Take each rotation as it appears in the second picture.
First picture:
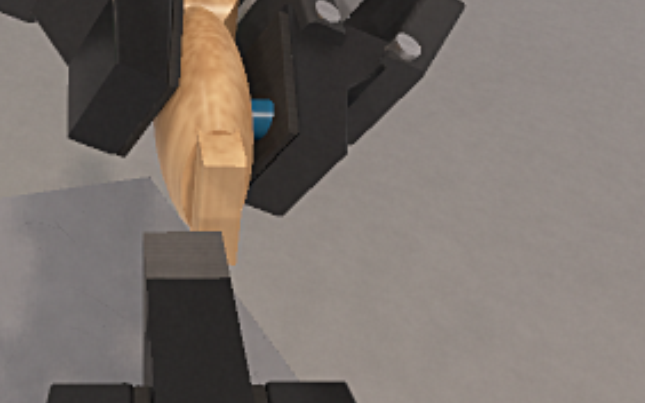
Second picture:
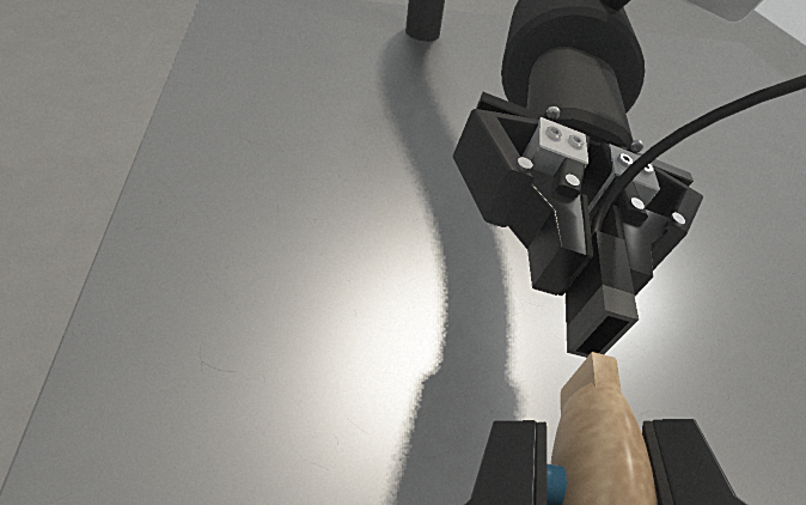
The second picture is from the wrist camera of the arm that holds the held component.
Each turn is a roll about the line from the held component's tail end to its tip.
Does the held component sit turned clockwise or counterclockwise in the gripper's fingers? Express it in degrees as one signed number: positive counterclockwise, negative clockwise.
-22.4

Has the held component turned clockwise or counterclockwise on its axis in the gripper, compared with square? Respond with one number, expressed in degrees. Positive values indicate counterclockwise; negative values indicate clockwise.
-22.4

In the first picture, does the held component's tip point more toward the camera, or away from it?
toward
